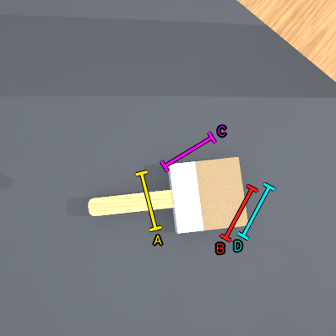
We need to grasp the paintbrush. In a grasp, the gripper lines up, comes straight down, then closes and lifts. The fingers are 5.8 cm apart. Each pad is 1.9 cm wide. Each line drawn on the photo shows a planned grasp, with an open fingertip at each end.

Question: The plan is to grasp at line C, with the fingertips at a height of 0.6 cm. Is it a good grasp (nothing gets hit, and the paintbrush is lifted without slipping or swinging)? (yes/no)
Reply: no
